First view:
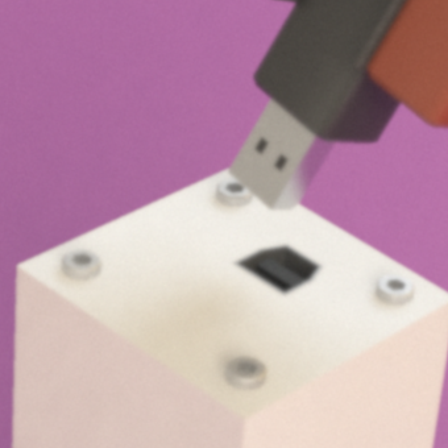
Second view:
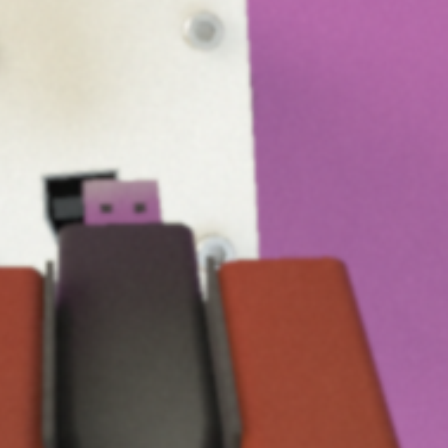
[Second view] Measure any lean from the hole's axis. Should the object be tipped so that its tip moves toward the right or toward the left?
Its tip should move toward the left.
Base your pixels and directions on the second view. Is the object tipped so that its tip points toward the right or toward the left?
Its tip points toward the right.
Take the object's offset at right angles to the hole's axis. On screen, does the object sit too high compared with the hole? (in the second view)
Yes
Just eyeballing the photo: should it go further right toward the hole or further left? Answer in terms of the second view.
It should go further left.
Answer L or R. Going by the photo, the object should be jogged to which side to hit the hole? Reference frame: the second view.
L
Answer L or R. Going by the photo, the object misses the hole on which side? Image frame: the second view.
R
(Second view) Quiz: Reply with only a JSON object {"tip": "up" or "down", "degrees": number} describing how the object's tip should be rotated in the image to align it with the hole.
{"tip": "down", "degrees": 24}
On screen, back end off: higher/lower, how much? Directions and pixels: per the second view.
Lower, 24°
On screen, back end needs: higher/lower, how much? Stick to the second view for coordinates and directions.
Higher, 24°
